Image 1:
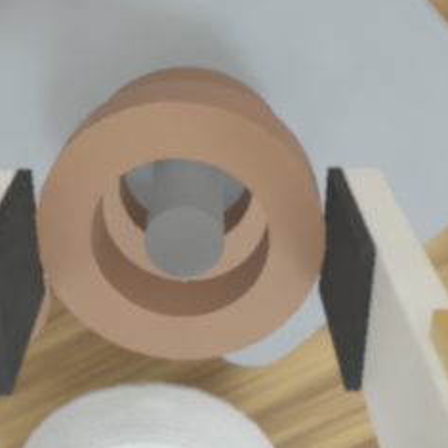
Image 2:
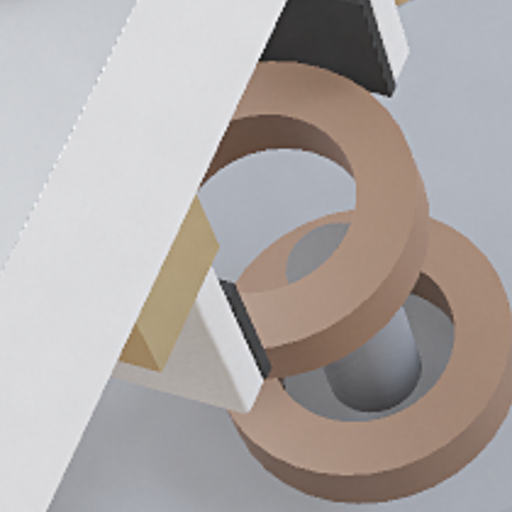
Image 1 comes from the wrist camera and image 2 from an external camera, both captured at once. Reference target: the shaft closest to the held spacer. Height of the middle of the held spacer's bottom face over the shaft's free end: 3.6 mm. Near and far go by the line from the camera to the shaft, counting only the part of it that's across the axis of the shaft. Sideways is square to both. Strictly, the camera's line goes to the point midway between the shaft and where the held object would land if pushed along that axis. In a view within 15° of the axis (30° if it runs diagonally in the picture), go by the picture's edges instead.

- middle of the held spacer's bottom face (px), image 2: (274, 235)
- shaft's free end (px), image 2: (335, 266)
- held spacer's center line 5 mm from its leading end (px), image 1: (182, 226)
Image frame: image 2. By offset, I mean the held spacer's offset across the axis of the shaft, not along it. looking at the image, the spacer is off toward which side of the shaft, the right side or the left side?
the left side
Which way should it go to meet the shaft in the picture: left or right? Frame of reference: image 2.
Right
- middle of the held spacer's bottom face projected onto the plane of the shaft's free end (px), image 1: (185, 198)
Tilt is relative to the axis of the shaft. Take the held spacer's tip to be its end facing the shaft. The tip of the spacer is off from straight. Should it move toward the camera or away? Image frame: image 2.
toward
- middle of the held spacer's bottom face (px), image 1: (185, 209)
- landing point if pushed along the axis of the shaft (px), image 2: (280, 249)
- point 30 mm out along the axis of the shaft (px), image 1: (180, 372)
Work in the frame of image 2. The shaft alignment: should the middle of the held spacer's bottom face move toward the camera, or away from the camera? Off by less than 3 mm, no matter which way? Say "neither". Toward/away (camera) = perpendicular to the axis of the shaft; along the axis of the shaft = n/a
toward
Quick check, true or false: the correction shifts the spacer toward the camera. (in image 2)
True
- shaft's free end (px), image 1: (184, 243)
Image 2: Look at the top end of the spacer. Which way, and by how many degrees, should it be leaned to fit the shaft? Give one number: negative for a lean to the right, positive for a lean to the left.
-2°
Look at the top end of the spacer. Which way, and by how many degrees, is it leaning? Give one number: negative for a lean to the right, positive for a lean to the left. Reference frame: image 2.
+2°
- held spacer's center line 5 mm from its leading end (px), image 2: (265, 217)
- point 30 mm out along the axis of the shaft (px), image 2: (288, 142)
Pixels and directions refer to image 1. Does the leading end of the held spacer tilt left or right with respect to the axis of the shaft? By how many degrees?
right, 3°
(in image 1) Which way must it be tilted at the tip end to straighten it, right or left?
left
